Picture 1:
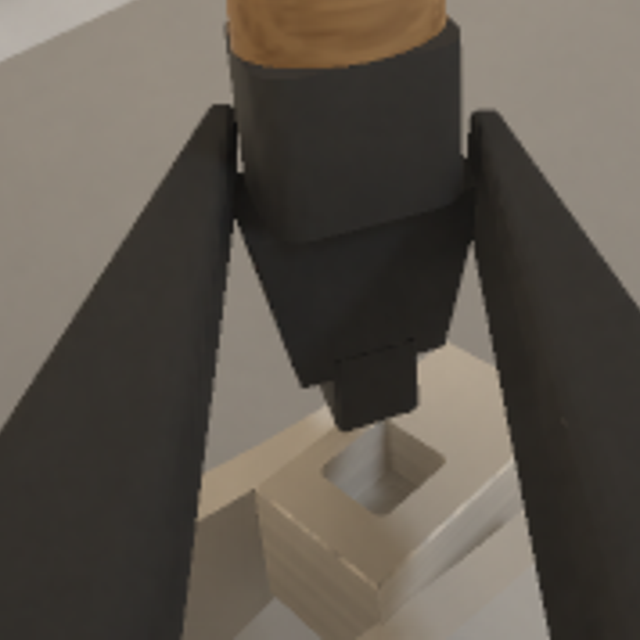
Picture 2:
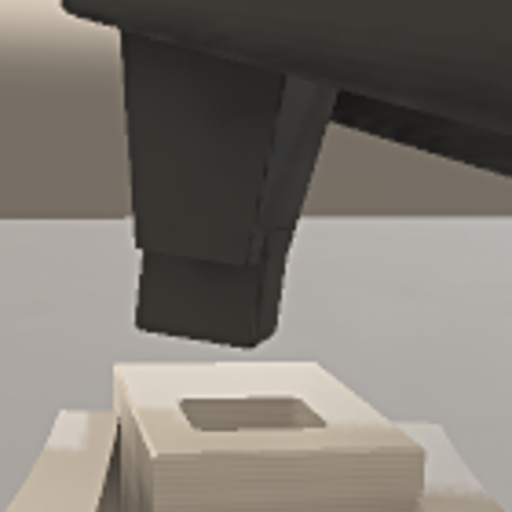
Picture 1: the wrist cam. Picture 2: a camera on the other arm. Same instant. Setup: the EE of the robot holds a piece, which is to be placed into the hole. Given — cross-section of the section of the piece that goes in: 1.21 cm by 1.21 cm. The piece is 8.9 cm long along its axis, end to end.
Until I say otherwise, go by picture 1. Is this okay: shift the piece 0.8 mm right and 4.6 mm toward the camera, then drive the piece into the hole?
No. Swing the piece's tail end 4 deg left and 5 deg away from the camera, pivoting on its leading end. Roll it 24 deg counterclockwise, as seen from its tail end. Then make that move, and guide it straight in.

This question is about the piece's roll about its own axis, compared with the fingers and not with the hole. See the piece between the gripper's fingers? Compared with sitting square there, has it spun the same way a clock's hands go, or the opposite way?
It has spun the opposite way to a clock's hands, by 18°.

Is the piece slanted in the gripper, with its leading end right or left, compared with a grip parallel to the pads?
right

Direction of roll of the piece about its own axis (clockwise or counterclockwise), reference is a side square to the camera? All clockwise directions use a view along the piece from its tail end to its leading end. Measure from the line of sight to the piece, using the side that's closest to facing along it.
counterclockwise

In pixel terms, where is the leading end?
(366, 392)

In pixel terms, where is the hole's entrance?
(382, 465)

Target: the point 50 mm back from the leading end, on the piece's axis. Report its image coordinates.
(342, 66)

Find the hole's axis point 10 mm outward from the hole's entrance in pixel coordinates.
(372, 398)

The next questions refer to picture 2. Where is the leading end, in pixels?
(207, 332)

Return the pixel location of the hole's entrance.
(250, 413)

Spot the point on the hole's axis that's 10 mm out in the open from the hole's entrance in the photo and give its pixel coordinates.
(252, 314)

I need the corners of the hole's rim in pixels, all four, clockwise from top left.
(174, 399), (298, 396), (331, 428), (194, 431)

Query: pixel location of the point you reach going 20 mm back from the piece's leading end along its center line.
(234, 127)

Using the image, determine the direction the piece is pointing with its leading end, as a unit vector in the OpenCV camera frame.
[-0.14, 0.96, 0.24]

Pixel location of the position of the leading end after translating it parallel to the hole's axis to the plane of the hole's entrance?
(205, 408)

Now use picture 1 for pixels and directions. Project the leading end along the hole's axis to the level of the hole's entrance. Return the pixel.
(373, 442)

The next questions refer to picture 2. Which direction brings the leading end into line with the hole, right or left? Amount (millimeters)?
right, 4.5 mm

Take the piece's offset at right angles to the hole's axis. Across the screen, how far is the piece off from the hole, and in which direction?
4.5 mm to the left
